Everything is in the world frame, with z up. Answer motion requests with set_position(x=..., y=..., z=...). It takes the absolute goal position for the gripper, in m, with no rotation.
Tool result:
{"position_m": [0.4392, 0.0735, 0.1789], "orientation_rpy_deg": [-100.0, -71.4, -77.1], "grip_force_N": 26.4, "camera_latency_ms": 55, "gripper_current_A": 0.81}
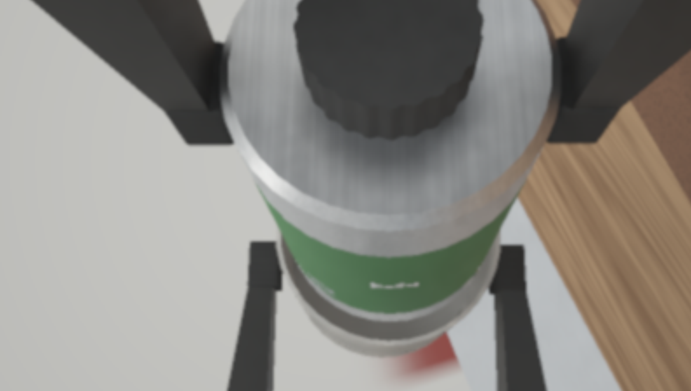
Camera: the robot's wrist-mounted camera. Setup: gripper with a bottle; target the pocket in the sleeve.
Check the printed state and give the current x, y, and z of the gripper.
[0.4392, 0.0735, 0.1789]
